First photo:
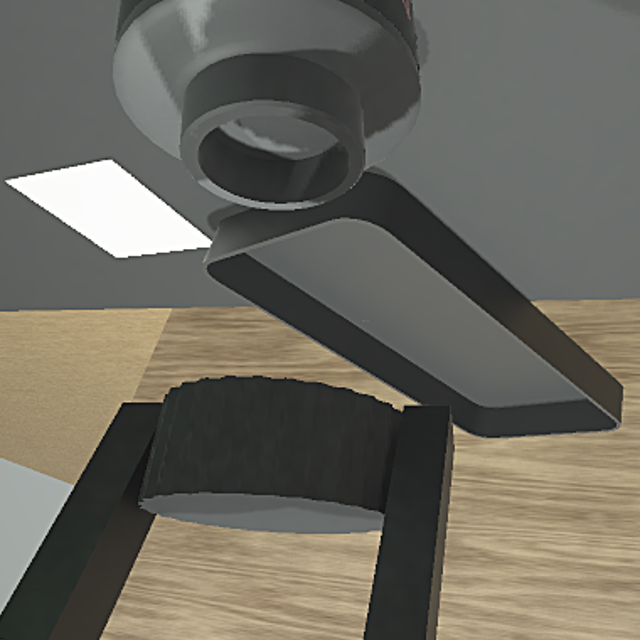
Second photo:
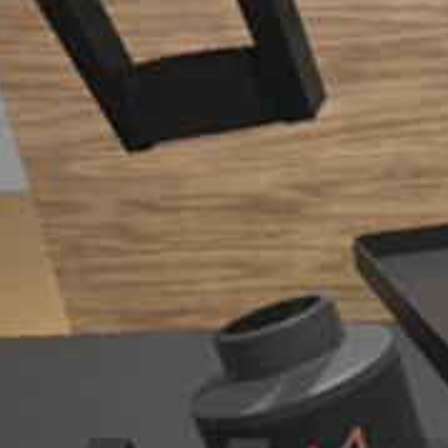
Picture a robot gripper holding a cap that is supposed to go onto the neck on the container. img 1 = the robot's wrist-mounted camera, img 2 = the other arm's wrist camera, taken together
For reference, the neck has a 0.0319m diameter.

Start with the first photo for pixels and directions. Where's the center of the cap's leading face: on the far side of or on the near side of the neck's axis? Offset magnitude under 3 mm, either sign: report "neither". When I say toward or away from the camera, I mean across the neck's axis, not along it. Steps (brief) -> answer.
The first photo: leading end at [290, 414], neck at [276, 163]
The second photo: leading end at [219, 132], neck at [271, 314]
Let g be the gap along the axis, d the offset away from the first photo's camera, and s the offset to the right in the first photo
s ≈ 2.3 mm
In the first photo it looks 40.1 mm out along the axis: 0.8 g + 0.6 d - 0.01 s = 40.1
In the second photo it looks 3.5 mm across the axis (right is positive): 0.75 d - 0.66 s = 3.5
Solving: g = 45.1 mm, d = 6.7 mm
Final answer: Far side

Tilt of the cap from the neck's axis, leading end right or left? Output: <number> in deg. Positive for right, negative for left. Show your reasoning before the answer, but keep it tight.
Leading end at [290, 414]
10 mm back along its center line: [280, 477]
If it were straight, that would be at [290, 476]
The difference has a component of 10.9 px left
At about 6.73 px/mm, that's 10.9 / 6.73 = 1.6 mm
Its tail end leans asin(1.6 / 10) = 9° that way, so its leading end points right
Final answer: +9
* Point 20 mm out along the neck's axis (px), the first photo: [275, 259]
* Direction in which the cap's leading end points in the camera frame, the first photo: [0.03, -0.89, 0.45]
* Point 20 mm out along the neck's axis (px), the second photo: [243, 237]
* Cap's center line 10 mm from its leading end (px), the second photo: [209, 88]
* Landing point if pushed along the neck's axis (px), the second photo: [283, 305]
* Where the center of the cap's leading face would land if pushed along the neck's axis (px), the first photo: [289, 185]
